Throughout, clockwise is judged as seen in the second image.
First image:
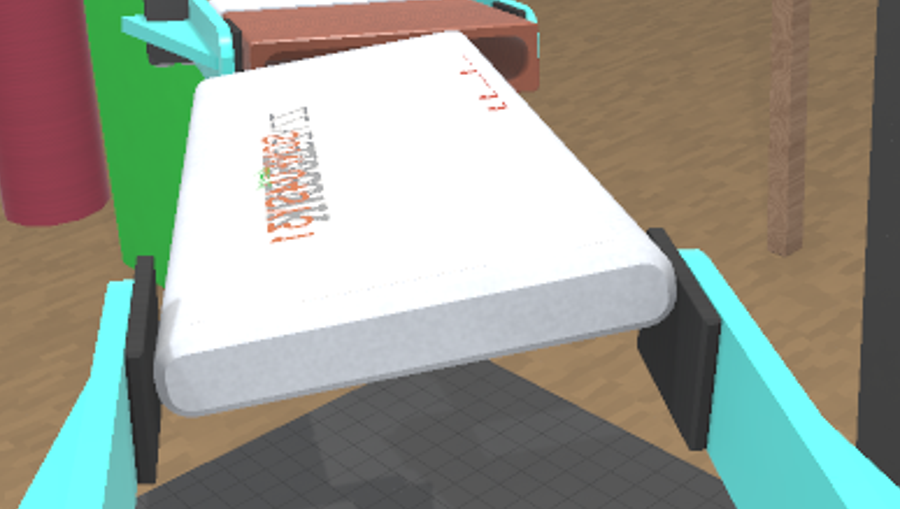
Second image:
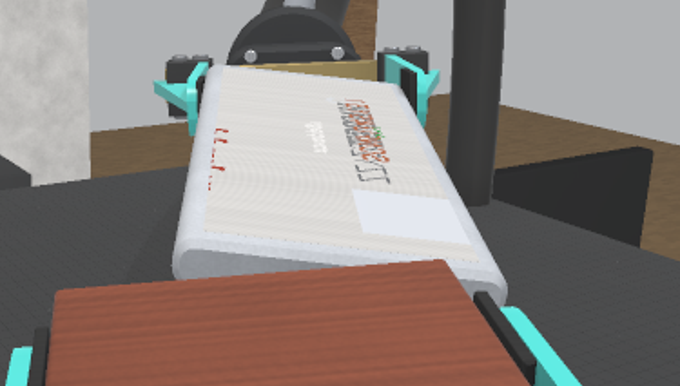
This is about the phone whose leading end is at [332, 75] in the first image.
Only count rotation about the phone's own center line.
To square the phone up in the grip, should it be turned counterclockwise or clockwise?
counterclockwise
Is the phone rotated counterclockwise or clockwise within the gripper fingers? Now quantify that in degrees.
clockwise, 9°
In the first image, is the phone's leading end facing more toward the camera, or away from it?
away
